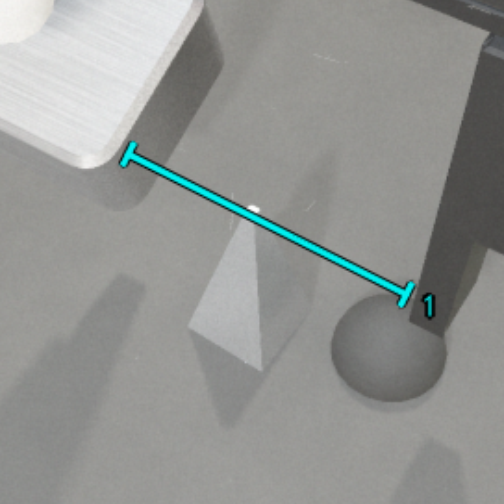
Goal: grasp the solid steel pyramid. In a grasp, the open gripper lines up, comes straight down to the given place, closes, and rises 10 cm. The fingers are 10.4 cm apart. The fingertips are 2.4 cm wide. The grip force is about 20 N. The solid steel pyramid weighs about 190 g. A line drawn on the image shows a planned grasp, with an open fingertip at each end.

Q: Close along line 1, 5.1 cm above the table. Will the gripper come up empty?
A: No
